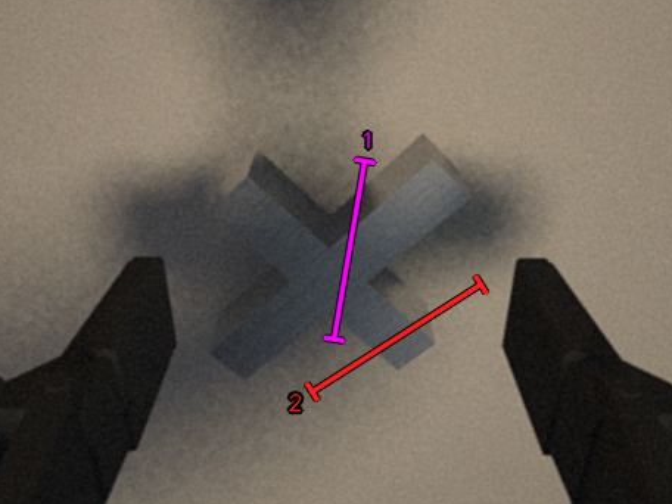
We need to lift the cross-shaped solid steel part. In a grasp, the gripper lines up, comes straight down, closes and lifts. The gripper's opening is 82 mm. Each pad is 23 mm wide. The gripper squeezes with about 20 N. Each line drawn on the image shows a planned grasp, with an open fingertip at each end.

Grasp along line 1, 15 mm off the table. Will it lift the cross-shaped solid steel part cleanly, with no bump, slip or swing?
Yes.
